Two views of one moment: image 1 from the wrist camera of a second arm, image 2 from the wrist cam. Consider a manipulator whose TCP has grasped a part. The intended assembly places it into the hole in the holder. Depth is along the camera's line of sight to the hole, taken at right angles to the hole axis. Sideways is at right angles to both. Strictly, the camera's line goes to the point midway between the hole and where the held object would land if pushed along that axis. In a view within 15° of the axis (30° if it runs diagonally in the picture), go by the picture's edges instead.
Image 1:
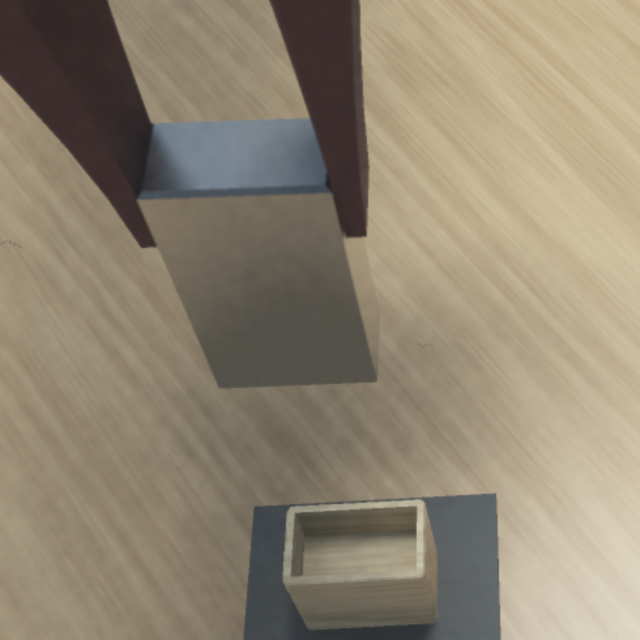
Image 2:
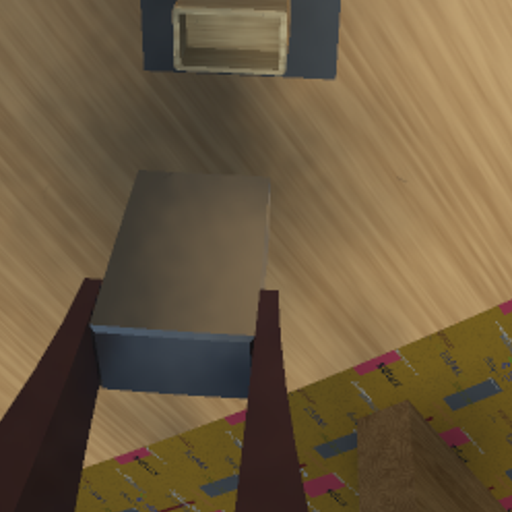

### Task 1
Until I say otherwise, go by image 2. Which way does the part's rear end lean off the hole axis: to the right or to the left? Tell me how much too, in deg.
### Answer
0°
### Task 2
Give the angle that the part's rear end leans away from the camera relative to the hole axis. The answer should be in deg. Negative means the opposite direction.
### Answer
-2
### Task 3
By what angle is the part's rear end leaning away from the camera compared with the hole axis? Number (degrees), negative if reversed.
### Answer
-2
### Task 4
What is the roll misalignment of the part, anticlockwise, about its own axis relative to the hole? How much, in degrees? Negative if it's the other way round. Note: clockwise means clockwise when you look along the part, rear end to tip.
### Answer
0
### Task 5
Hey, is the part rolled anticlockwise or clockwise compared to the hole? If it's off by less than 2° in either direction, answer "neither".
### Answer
neither
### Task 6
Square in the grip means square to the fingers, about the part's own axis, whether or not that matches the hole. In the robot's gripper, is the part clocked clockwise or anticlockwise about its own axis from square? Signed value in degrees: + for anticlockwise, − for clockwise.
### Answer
0
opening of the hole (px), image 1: (354, 540)
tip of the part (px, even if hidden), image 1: (302, 353)
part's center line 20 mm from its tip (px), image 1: (276, 273)
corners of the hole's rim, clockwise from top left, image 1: (294, 512), (417, 505), (416, 569), (290, 576)
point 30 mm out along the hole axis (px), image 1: (328, 472)
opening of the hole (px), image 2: (229, 42)
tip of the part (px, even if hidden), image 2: (205, 202)
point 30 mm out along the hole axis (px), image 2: (214, 99)
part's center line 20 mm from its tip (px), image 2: (192, 267)
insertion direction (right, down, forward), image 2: [-0.03, -0.52, 0.85]
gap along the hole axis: 69.6 mm
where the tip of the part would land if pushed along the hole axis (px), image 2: (240, 42)
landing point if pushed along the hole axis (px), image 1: (368, 539)
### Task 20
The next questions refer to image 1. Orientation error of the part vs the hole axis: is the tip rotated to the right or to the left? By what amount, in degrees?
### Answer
1° left
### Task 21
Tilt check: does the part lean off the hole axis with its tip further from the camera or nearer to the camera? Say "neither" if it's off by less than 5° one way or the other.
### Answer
neither
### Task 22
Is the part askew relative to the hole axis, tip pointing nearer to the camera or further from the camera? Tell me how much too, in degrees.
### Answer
1° nearer
